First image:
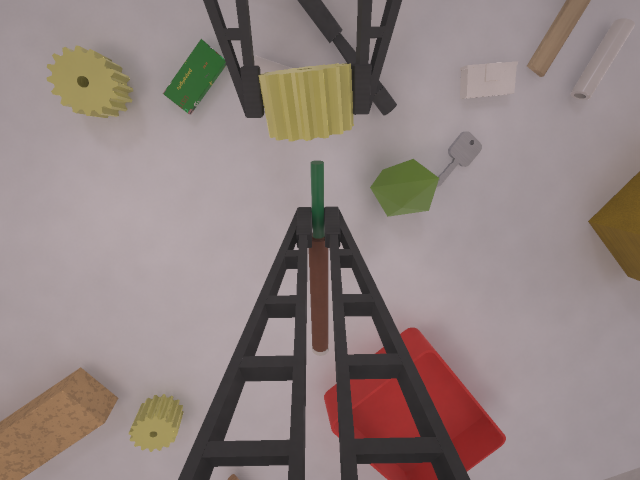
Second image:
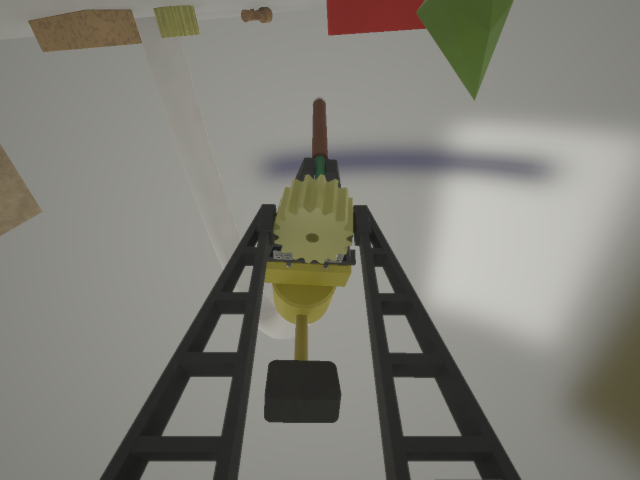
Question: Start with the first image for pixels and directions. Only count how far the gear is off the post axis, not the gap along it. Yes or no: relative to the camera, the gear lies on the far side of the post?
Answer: Yes

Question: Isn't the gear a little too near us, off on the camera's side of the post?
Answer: No

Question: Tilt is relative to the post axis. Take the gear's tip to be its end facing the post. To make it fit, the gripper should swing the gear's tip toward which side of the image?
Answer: Left

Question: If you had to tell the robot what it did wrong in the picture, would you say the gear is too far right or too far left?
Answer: I'd say it's too far left.
